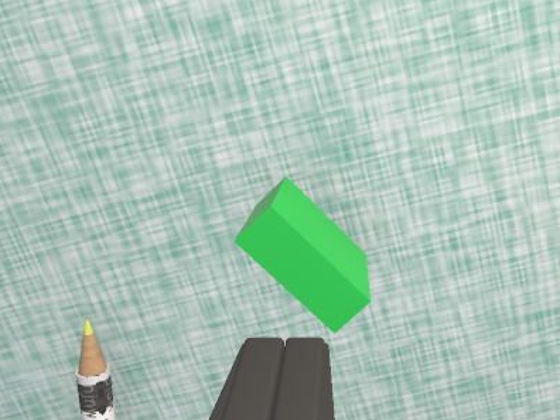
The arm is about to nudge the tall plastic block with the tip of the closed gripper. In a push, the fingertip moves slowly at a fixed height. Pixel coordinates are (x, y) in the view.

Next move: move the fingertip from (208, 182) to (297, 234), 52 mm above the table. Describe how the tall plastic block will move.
It slides, and turns clockwise by about 10° (seen from above).
